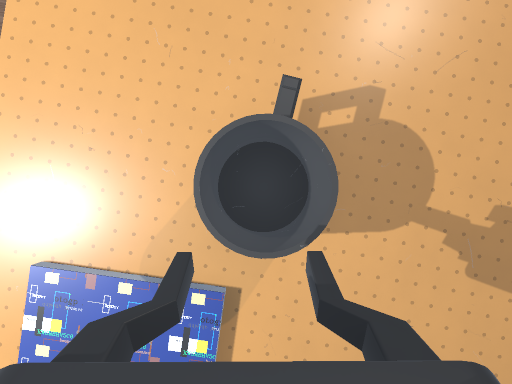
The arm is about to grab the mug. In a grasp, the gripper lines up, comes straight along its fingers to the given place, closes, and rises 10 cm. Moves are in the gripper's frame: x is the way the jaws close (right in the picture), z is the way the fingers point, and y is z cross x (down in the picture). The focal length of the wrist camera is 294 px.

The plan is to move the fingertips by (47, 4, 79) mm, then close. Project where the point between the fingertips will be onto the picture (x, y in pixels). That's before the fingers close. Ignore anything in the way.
(326, 185)

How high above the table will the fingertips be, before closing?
54 mm

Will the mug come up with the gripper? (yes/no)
yes
